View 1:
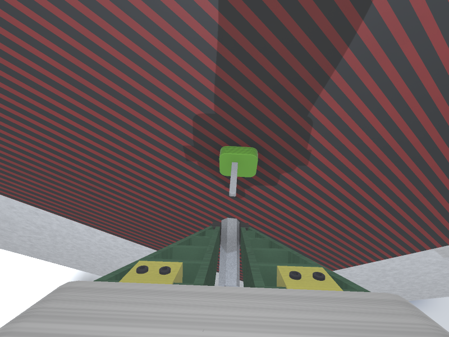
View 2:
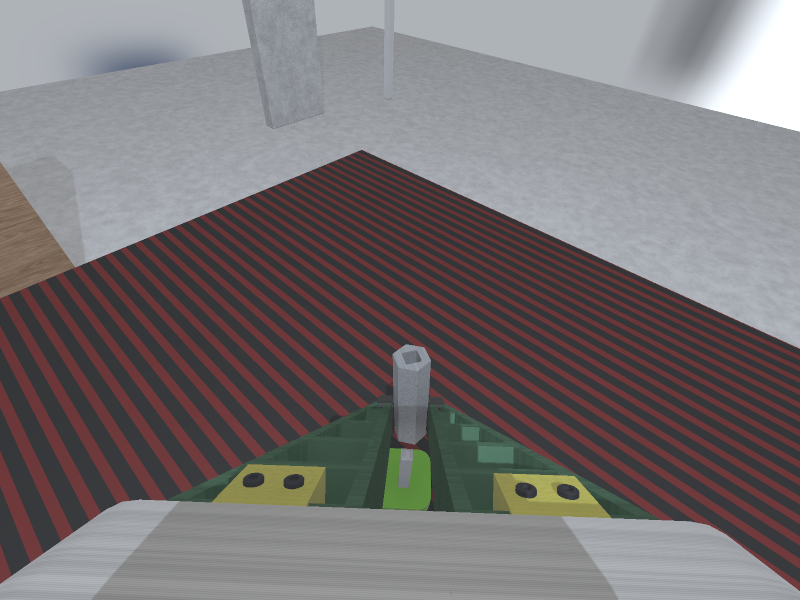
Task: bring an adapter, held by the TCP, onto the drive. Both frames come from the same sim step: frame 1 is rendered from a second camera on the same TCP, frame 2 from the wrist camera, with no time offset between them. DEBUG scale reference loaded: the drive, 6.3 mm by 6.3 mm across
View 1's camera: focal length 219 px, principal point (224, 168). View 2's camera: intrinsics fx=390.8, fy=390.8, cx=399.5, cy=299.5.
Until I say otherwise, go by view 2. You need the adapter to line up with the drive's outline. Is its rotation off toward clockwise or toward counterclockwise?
It's off toward counterclockwise.
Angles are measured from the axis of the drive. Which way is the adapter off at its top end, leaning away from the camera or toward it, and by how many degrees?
Away from the camera, 8°
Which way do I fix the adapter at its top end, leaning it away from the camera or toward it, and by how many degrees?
Toward the camera, 8°
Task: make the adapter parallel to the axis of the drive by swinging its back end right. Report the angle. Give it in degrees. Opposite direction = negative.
3
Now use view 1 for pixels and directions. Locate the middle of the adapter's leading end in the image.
(230, 221)
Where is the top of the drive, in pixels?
(232, 195)
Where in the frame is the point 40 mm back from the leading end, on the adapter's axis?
(229, 272)
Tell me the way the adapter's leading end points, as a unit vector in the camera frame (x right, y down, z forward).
[0.04, -0.82, 0.57]
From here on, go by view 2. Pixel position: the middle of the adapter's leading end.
(409, 430)
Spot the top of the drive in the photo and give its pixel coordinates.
(407, 453)
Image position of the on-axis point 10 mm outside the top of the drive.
(408, 444)
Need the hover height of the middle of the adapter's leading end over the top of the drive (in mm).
28.0 mm
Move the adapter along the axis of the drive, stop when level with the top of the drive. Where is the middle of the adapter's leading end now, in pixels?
(406, 455)
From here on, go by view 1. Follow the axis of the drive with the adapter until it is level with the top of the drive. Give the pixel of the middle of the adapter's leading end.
(232, 194)
